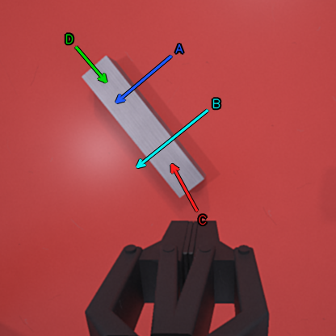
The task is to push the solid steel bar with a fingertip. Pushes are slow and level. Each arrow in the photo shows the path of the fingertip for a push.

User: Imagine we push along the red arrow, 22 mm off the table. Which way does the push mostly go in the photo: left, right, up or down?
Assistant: up

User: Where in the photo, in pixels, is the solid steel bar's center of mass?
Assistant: [147, 128]

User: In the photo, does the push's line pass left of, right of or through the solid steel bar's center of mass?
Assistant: Through it

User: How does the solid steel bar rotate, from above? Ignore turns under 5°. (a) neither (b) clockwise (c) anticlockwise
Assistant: a
